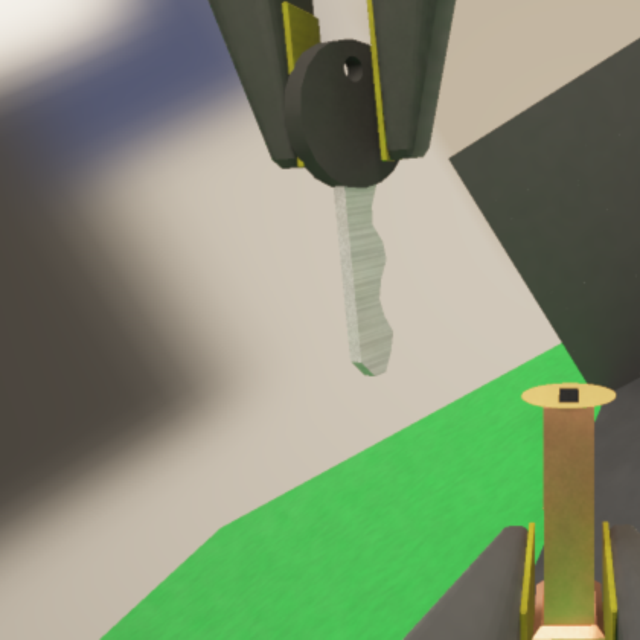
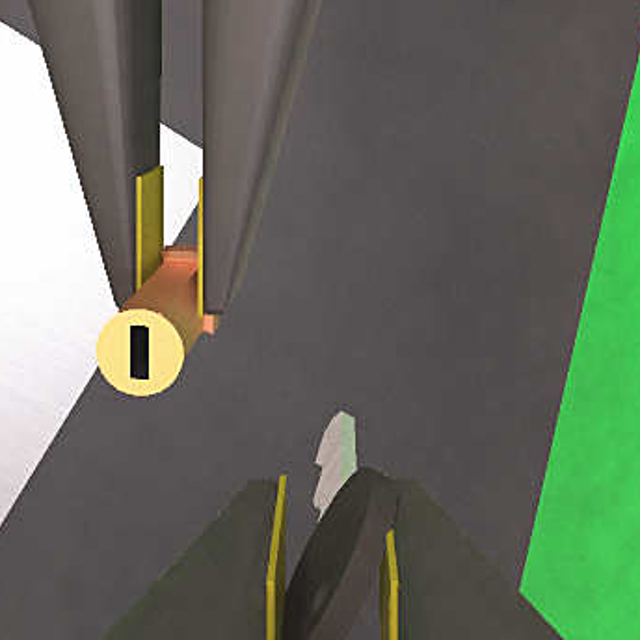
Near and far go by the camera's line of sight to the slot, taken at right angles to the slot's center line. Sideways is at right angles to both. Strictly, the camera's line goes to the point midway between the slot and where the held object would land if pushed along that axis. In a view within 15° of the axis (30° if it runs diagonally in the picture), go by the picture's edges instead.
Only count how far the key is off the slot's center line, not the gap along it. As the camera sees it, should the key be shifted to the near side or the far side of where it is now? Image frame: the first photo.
the near side

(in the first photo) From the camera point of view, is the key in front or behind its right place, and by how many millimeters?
Behind, 14.5 mm

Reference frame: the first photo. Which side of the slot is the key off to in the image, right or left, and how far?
Left, 29.4 mm

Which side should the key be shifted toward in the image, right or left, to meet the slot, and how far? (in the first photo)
Right, 29.4 mm

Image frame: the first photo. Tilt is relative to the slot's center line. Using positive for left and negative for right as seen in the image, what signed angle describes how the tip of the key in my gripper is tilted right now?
-5°

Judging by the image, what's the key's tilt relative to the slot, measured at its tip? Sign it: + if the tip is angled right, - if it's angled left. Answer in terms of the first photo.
5°

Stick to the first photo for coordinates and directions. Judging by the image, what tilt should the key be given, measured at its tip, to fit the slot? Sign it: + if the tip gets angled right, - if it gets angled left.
-5°
